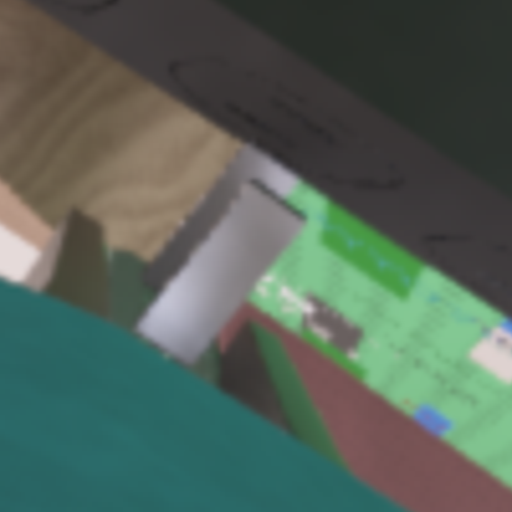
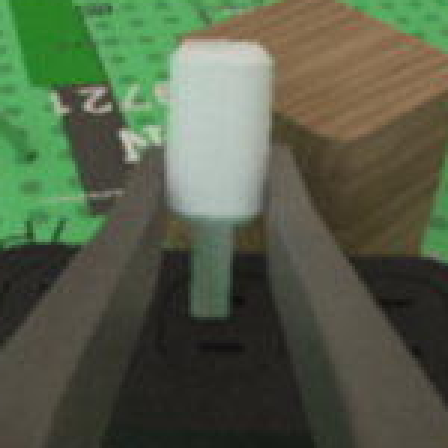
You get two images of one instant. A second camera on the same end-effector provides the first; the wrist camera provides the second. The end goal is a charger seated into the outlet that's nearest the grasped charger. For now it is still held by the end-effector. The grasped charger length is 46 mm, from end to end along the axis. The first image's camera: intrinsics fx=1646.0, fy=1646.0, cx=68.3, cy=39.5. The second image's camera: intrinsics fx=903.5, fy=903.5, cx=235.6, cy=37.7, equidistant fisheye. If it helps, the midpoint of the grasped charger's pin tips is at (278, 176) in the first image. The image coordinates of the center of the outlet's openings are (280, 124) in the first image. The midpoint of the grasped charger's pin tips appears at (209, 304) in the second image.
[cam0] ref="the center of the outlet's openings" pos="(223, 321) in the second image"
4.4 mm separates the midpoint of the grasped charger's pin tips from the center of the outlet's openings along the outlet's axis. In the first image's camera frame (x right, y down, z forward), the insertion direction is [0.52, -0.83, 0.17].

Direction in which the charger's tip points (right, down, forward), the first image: [0.58, -0.78, -0.23]
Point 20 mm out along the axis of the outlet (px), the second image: (222, 237)
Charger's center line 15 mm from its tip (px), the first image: (183, 294)
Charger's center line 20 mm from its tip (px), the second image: (214, 196)
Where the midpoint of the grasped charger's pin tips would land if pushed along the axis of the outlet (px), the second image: (209, 321)
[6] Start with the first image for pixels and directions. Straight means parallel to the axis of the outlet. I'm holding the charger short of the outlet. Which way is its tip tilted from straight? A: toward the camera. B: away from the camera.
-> A
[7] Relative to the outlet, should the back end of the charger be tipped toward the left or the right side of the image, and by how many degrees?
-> Toward the right side, 8 degrees
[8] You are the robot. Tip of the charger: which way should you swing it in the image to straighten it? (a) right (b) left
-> b
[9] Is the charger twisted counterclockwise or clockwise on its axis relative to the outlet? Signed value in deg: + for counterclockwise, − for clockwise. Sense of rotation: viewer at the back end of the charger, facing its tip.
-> 3
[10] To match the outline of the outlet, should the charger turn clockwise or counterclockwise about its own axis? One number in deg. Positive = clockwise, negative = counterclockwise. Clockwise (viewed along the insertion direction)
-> 3
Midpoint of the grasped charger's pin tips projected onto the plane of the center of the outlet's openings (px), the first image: (301, 137)
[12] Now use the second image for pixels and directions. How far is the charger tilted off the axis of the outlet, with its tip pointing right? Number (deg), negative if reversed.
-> -3
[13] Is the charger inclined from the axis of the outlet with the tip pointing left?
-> Yes
